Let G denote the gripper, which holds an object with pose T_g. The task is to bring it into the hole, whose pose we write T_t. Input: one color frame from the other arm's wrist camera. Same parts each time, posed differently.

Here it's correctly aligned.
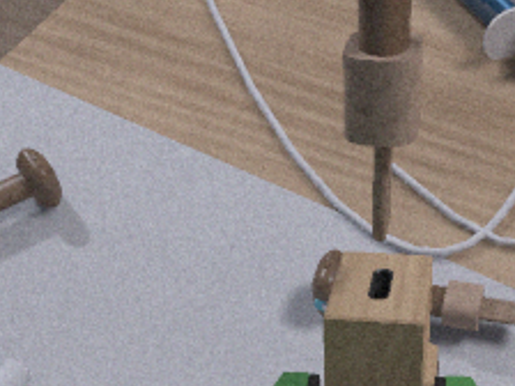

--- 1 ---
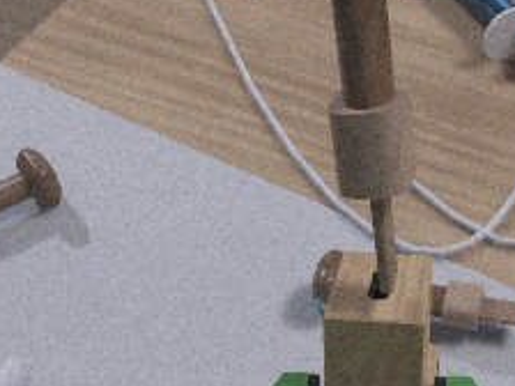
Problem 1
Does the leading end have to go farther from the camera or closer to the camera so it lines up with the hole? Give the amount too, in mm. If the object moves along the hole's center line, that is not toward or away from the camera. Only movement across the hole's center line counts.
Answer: 6 mm farther
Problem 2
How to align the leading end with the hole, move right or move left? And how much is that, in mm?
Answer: 1 mm left
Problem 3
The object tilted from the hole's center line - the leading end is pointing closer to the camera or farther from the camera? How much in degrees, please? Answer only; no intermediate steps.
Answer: 3.4° closer
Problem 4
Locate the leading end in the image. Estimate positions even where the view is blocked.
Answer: [389, 280]
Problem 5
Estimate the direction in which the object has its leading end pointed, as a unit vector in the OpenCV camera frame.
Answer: [0.09, 0.86, 0.51]

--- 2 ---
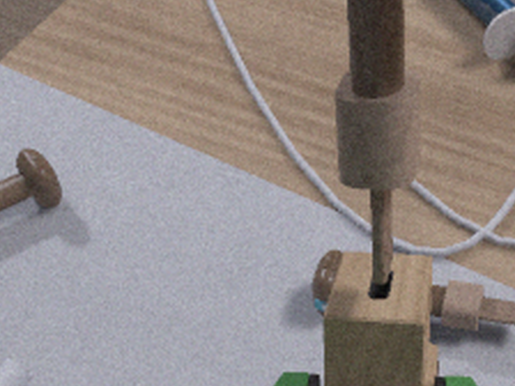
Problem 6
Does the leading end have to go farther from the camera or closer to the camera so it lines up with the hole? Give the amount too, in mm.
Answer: 8 mm farther
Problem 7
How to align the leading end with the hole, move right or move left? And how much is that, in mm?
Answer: 0 mm
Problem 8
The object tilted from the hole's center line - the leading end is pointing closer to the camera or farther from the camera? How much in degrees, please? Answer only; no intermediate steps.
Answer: 0.3° closer
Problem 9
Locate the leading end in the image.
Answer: [383, 270]
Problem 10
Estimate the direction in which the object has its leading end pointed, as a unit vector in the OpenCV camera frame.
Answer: [0.02, 0.83, 0.55]

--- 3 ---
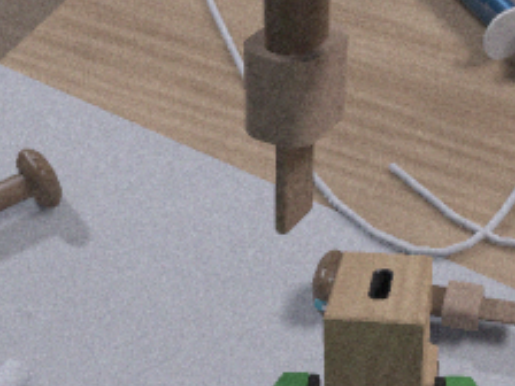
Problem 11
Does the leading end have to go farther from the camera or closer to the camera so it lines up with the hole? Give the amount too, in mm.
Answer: 3 mm farther
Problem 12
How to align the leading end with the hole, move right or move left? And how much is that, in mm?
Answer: 13 mm right
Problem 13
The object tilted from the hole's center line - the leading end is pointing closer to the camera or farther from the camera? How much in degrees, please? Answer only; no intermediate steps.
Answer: 7.2° farther
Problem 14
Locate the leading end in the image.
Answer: [294, 219]
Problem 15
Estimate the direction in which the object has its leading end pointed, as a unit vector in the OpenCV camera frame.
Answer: [-0.08, 0.75, 0.66]

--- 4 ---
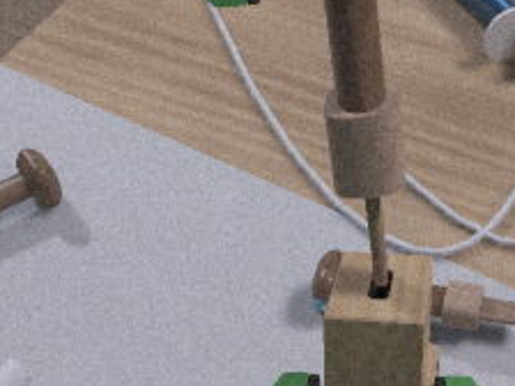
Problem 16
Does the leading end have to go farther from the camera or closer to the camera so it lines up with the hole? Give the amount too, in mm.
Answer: 0 mm
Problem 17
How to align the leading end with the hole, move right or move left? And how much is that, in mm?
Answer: 0 mm
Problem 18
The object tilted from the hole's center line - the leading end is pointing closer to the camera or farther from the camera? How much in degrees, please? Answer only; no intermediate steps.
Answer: 0.7° closer
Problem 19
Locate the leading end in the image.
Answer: [381, 273]
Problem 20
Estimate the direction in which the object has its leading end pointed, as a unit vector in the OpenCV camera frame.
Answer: [0.09, 0.83, 0.55]

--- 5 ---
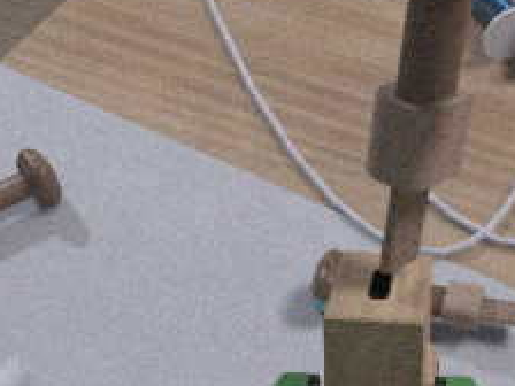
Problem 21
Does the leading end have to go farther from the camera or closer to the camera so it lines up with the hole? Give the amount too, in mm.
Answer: 1 mm closer
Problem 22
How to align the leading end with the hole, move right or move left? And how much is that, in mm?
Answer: 3 mm left
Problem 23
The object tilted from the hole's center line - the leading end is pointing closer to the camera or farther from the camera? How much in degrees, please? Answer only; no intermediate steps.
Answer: 1.0° farther
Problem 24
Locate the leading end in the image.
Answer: [398, 264]
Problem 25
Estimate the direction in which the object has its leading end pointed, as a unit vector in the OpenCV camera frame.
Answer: [-0.14, 0.81, 0.57]

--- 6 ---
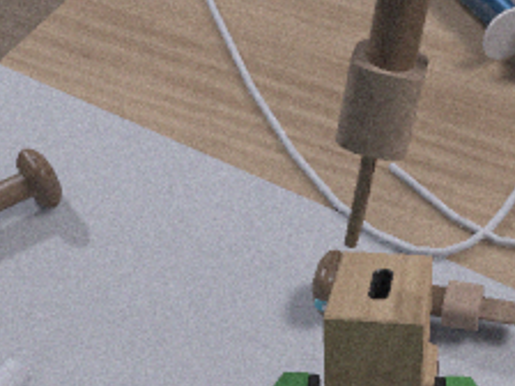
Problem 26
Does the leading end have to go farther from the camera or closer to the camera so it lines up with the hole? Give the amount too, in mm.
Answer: 0 mm
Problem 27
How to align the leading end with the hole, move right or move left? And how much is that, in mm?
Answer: 4 mm right
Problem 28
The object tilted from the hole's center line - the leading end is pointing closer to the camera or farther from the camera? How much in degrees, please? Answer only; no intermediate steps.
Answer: 0.5° farther
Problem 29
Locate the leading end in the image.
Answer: [353, 235]
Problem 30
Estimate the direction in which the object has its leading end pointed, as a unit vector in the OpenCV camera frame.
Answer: [-0.21, 0.81, 0.55]

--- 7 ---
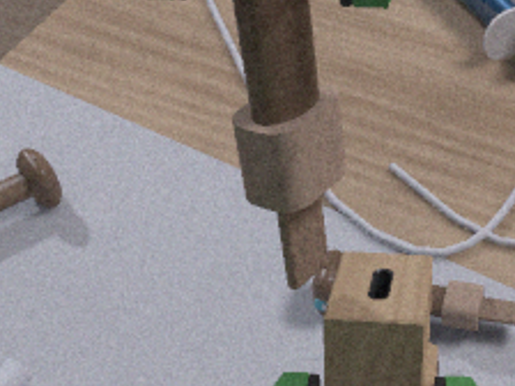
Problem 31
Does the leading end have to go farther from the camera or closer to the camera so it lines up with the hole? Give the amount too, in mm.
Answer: 4 mm farther
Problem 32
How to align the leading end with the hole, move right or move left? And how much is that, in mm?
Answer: 11 mm right
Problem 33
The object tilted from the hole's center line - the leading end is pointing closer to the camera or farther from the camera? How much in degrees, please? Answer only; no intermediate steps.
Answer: 8.0° farther
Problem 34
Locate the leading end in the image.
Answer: [308, 273]
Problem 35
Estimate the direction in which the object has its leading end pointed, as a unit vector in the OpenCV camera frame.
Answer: [0.05, 0.74, 0.67]
